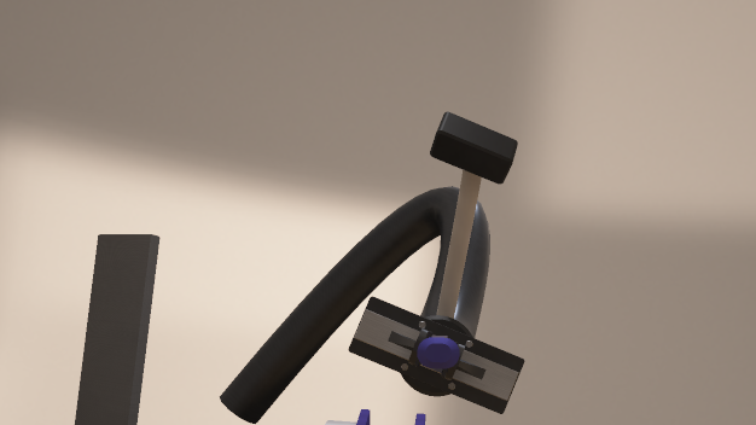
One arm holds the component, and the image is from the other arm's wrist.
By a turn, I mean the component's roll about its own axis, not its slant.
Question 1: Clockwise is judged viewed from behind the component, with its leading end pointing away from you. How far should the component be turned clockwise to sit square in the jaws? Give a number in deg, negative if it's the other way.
-20
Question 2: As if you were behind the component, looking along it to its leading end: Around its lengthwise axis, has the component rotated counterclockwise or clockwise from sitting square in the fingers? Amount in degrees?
20° clockwise
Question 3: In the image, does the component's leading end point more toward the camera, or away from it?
toward
